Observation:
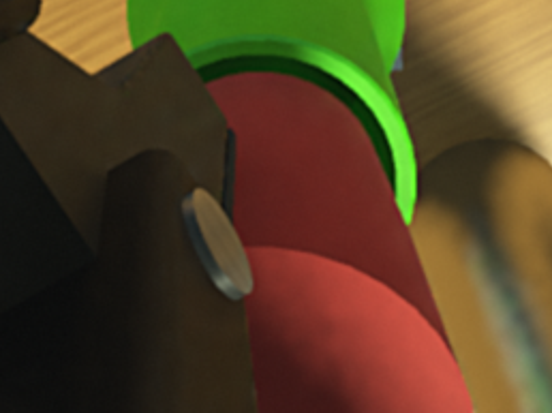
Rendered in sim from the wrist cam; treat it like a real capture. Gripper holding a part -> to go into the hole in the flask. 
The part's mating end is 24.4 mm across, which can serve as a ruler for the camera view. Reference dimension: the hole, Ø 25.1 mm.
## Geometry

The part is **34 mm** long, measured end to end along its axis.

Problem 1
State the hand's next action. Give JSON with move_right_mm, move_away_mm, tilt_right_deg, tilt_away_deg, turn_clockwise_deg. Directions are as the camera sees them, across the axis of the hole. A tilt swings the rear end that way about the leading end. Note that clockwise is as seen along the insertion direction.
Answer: {"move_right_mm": 0.0, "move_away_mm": 0.0, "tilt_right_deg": 0, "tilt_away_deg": 0, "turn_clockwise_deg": 0}
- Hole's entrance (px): (260, 184)
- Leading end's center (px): (260, 185)
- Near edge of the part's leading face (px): (263, 72)
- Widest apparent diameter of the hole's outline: 273 px
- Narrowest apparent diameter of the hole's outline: 253 px
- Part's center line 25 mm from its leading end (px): (256, 357)
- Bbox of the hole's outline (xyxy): [124, 54, 397, 309]
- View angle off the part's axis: 26 deg
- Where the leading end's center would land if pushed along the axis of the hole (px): (260, 184)
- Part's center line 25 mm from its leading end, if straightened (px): (255, 356)
